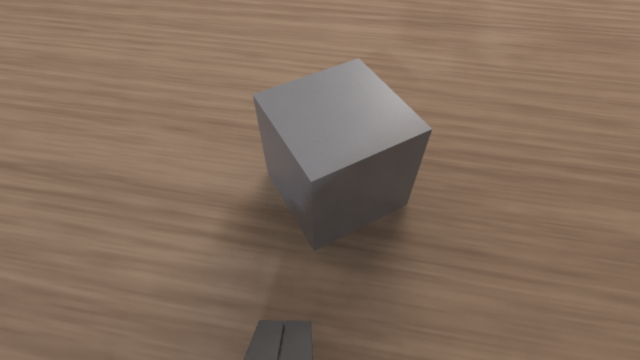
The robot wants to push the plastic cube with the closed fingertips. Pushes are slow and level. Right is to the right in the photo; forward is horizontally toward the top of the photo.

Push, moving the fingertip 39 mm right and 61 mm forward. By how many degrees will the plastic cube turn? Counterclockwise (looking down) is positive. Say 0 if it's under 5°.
22

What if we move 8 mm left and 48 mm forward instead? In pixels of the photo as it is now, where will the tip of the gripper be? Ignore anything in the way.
(270, 203)
